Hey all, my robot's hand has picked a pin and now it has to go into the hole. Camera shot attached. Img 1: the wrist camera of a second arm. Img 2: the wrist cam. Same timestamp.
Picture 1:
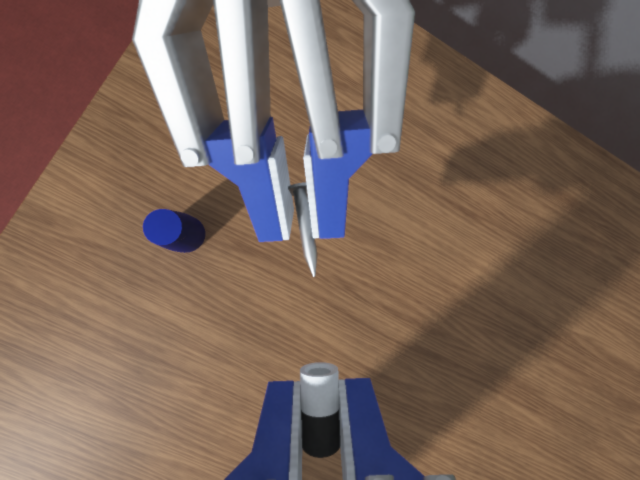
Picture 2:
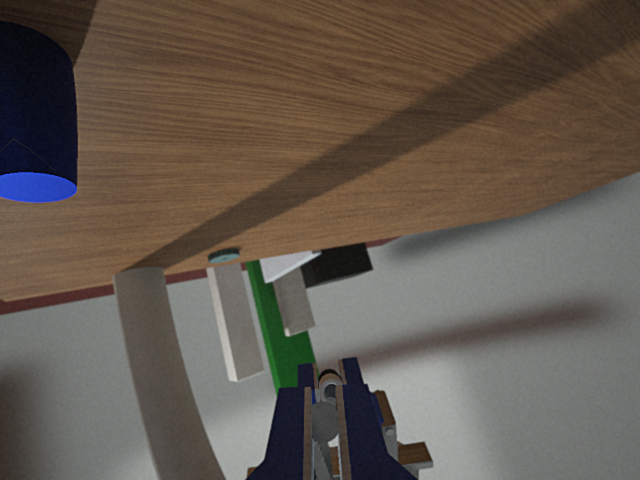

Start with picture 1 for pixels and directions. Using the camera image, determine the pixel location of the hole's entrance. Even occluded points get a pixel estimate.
(319,369)

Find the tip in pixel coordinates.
(314,276)

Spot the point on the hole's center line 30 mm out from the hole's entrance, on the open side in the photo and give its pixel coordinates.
(316,275)

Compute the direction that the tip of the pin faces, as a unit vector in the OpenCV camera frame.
[0.17, 0.97, -0.15]

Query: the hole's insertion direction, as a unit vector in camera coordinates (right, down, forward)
[0.03, 1.00, -0.04]

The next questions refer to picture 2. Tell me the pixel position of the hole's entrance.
(331,392)

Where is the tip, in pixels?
(332,400)

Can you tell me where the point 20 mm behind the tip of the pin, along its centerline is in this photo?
(327,412)

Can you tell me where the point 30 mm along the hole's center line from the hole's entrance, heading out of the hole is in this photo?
(336,415)

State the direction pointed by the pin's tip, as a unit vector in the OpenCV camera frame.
[0.13, 0.29, 0.95]

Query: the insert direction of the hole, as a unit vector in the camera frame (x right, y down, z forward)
[-0.02, 0.20, 0.98]

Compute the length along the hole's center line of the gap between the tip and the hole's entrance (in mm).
29.2

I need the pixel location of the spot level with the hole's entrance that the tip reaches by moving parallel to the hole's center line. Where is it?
(329,381)

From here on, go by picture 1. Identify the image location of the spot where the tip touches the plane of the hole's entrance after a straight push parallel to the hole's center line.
(316,363)

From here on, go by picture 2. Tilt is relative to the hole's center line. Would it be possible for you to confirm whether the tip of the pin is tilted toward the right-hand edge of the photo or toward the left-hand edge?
It is tilted toward the right-hand edge.

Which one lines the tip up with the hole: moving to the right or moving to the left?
Right

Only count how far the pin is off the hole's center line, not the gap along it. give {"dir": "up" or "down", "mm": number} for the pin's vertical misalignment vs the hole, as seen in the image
{"dir": "up", "mm": 5.1}

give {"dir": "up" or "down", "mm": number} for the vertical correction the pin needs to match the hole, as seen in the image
{"dir": "down", "mm": 5.1}

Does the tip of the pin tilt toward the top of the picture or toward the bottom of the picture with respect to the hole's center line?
Down

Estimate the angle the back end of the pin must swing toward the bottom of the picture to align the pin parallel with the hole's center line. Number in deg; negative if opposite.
+5

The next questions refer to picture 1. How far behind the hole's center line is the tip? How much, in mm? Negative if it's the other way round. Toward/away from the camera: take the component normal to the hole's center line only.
+5.2

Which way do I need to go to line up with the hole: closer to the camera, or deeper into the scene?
Closer to the camera.

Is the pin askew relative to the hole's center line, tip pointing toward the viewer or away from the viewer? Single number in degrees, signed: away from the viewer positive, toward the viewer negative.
-7
